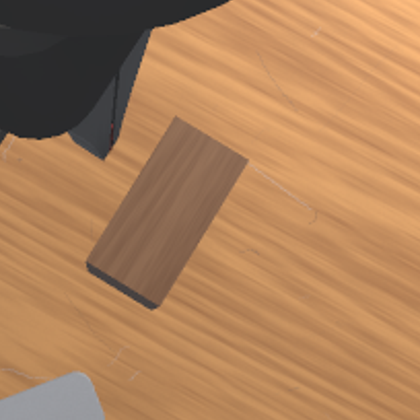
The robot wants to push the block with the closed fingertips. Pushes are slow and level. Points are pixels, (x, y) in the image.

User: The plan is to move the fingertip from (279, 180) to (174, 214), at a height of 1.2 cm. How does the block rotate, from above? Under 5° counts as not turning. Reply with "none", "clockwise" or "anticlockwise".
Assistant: anticlockwise
